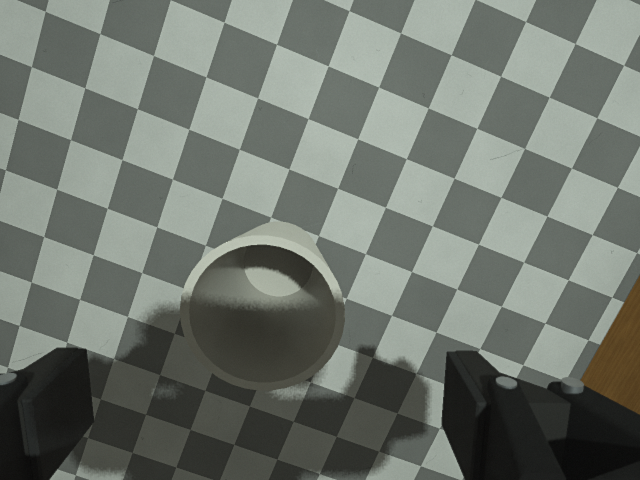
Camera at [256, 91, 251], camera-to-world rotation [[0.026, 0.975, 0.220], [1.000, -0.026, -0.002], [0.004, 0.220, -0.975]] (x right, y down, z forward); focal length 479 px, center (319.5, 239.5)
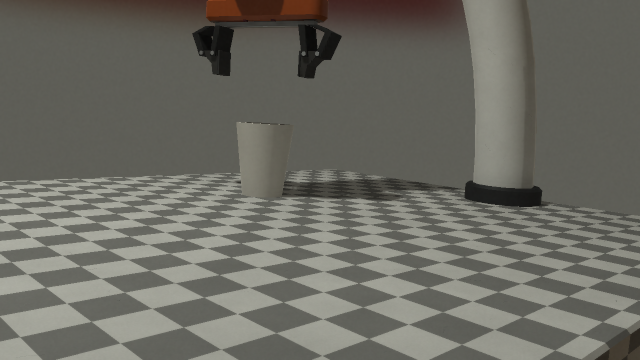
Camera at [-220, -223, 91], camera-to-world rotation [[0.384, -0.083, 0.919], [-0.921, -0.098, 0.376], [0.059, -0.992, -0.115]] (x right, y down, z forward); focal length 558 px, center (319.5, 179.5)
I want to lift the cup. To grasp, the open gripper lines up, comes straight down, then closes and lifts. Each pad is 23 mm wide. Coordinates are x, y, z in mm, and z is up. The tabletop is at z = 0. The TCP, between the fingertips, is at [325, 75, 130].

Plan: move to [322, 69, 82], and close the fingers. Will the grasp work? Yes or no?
No

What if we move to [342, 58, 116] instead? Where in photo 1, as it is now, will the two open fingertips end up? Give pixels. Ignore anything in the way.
[63, 413] and [376, 415]

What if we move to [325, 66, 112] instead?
[88, 356] and [400, 359]

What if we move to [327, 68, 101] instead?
[108, 348] and [398, 350]

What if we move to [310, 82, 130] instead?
[106, 334] and [467, 337]
